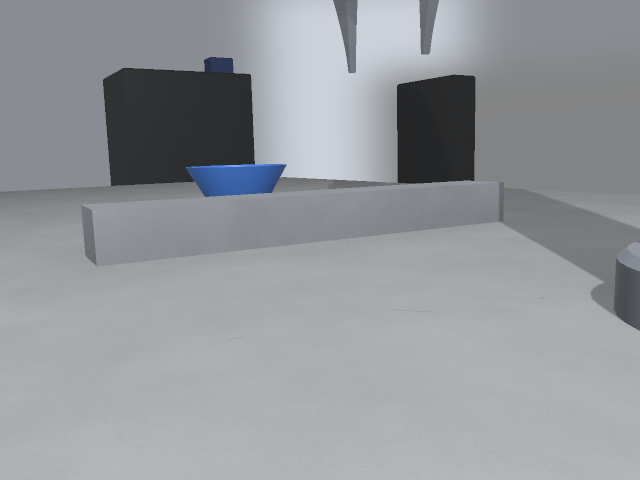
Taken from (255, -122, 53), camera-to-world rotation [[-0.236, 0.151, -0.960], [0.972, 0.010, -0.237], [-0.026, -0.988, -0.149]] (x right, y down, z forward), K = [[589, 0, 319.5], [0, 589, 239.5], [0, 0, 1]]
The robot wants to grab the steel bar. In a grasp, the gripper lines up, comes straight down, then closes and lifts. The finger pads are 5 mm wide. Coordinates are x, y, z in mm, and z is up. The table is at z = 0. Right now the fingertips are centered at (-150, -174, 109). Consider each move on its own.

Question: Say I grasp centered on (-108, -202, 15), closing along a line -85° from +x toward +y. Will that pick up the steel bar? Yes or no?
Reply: No

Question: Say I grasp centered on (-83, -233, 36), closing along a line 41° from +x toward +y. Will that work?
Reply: No

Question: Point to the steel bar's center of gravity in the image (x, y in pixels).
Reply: (322, 214)
